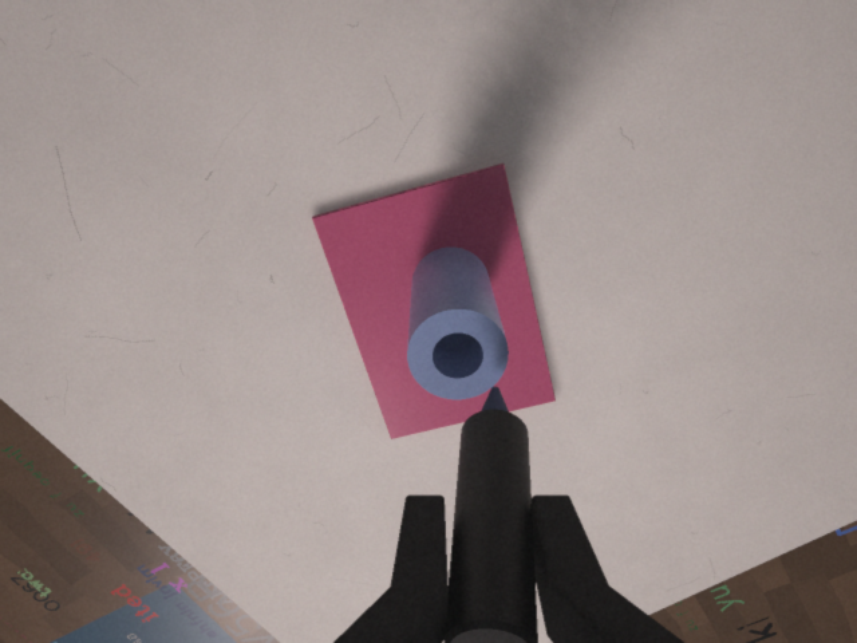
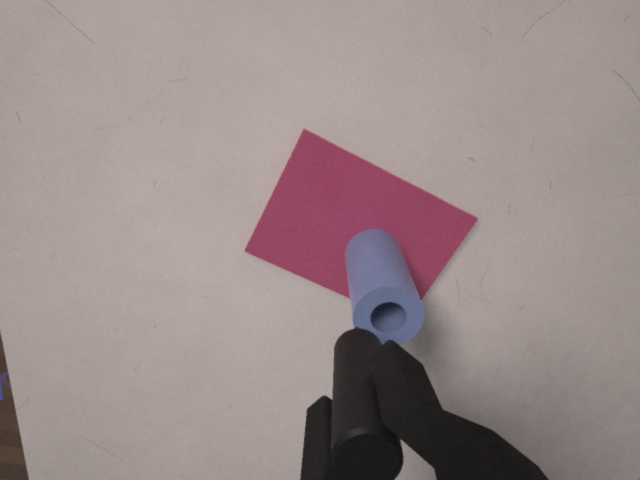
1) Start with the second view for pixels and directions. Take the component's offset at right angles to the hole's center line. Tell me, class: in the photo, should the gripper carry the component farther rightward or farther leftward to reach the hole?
It should carry it farther rightward.

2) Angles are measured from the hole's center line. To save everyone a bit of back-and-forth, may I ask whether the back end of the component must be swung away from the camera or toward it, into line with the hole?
Away

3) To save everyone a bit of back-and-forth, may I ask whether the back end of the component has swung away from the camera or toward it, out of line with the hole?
Toward

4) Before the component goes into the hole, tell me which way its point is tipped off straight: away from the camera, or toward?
Away
